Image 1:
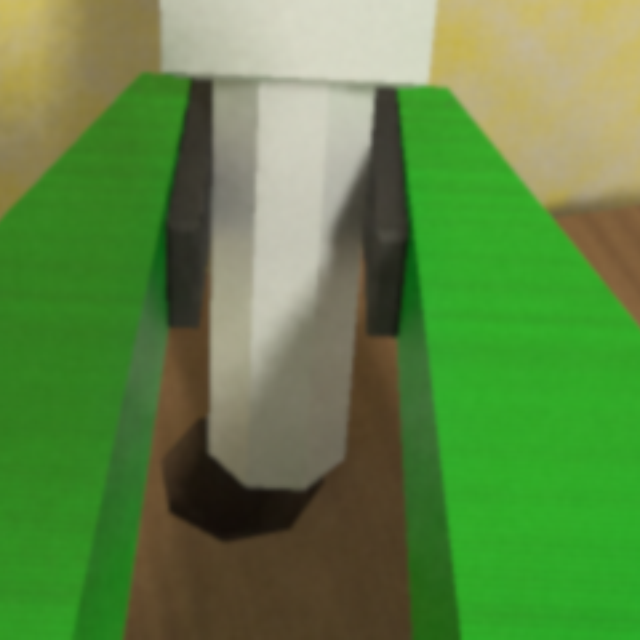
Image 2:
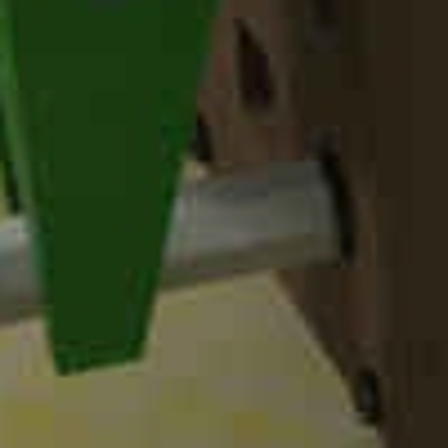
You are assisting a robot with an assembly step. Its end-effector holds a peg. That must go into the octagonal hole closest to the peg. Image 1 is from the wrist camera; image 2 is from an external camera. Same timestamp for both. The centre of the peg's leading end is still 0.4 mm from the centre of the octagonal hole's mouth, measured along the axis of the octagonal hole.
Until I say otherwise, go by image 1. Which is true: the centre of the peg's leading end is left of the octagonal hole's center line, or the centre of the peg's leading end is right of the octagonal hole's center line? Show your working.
Tip at (277, 439), octagonal hole at (241, 471)
Gap along the axis ≈ 0.4 mm
Pushed straight in, it lands at (277, 442)
Its miss has a component of 36.9 px right
Scale that way ≈ 11.69 px/mm
Offset = 36.9 / 11.69 = 3.2 mm
Answer: Right
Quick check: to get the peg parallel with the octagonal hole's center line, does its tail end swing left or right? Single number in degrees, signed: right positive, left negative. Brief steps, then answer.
Tip at (277, 439)
30 mm back along its center line: (291, 153)
If it were straight, that would be at (272, 156)
The difference has a component of 18.6 px right
At about 13.29 px/mm, that's 18.6 / 13.29 = 1.4 mm
Its tail end leans asin(1.4 / 30) = 3° that way, so its tip points left
Answer: -3
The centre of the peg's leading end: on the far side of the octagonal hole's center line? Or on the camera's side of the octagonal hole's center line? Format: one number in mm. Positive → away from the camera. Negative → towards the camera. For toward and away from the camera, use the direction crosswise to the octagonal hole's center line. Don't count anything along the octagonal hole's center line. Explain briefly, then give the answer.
Image 1: tip at (277, 439), octagonal hole at (241, 471)
Image 2: tip at (324, 207), octagonal hole at (337, 202)
Let g be the gap along the axis, d the offset away from image 1's camera, and s the offset to the right in image 1
s ≈ 3.2 mm
In image 1 it looks 2.4 mm out along the axis: 0.65 g + 0.76 d - 0.02 s = 2.4
In image 2 it looks 1.4 mm out along the axis: 0.97 g + 0.16 d + 0.18 s = 1.4
Solving: g = 0.4 mm, d = 2.9 mm
Answer: 2.9
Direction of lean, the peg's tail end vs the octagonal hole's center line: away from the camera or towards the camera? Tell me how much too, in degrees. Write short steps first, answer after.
Tip at (277, 439)
30 mm back along its center line: (291, 153)
If it were straight, that would be at (272, 156)
The difference has a component of 2.7 px away from the camera
At about 7.89 px/mm, that's 2.7 / 7.89 = 0.3 mm
Its tail end leans asin(0.3 / 30) = 1° that way, so its tip points towards the camera
Answer: 1° away
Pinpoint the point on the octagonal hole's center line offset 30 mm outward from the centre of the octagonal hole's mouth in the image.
(230, 186)
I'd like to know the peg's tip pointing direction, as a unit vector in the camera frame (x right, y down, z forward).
[-0.04, 0.88, 0.47]
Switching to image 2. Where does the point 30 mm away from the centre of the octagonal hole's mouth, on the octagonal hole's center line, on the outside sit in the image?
(72, 262)
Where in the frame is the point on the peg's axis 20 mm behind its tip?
(149, 242)
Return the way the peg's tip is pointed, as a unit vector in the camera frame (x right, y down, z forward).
[0.94, -0.18, 0.28]
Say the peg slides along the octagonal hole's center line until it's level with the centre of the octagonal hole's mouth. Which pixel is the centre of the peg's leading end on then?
(328, 206)
